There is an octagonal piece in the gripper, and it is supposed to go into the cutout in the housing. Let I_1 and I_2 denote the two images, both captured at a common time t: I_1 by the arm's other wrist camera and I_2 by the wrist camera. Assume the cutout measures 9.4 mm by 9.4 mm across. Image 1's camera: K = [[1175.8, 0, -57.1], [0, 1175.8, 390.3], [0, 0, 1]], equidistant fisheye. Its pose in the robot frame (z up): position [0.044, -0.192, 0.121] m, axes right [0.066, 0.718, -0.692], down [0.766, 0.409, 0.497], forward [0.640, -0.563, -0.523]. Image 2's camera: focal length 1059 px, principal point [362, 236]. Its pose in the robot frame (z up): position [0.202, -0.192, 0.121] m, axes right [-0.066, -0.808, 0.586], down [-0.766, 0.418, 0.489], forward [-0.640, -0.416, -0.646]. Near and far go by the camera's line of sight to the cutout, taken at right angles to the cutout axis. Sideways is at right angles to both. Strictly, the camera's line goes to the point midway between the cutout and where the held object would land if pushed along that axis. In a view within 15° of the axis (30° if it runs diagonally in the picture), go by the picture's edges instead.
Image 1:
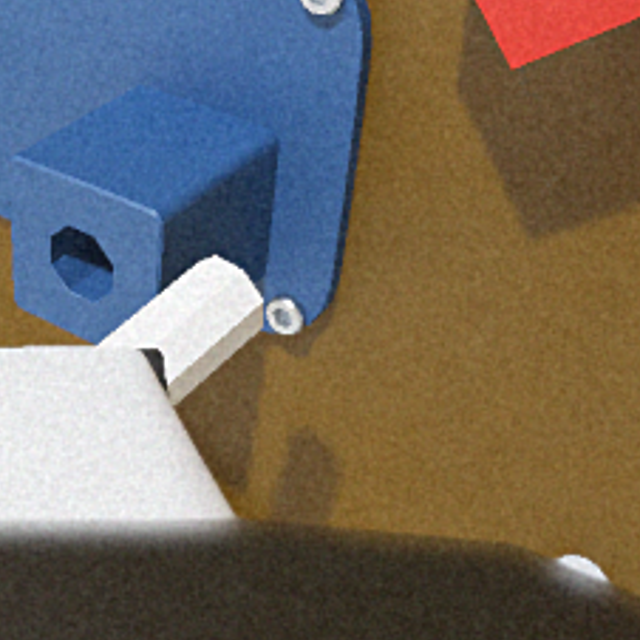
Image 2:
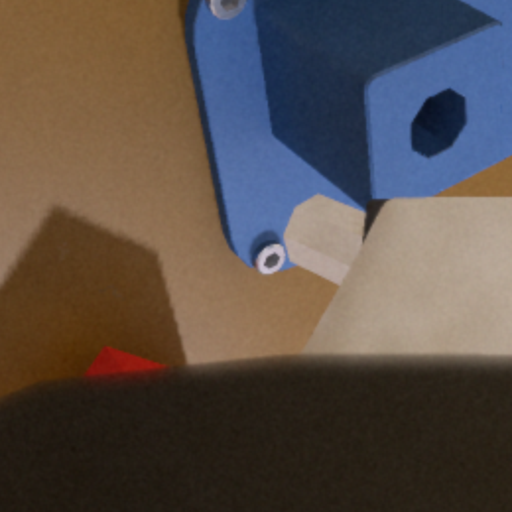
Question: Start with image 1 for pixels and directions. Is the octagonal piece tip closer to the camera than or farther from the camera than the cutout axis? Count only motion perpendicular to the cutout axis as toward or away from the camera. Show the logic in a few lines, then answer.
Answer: Image 1: tip at [230, 294], cutout at [80, 264]
Image 2: tip at [314, 231], cutout at [439, 123]
Let g be the gap along the axis, d the offset away from image 1's camera, and s the offset downward in image 1
s ≈ 12.8 mm
In image 1 it looks -11.5 mm out along the axis: 0.76 g + 0.65 d - 0.04 s = -11.5
In image 2 it looks 20.0 mm across the axis (down is positive): -0.99 d + 0.14 s = 20.0
Solving: g = 1.3 mm, d = -18.4 mm
So: Closer
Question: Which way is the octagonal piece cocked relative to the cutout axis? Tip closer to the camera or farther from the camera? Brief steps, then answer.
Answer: If it were straight, the octagonal piece would be seen about 44° from end-on
It's seen about 58° from end-on
Its back end leans 58 - 44 = 14° farther from the camera, so its tip points closer to the camera
So: Closer
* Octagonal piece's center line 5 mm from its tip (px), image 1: [200, 320]
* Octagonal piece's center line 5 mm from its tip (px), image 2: [339, 242]
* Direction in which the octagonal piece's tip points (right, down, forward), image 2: [-0.65, -0.28, 0.70]
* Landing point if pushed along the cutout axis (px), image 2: [308, 226]
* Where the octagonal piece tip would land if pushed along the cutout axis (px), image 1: [236, 289]
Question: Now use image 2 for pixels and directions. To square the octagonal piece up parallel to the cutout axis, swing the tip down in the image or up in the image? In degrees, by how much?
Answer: 12 degrees up
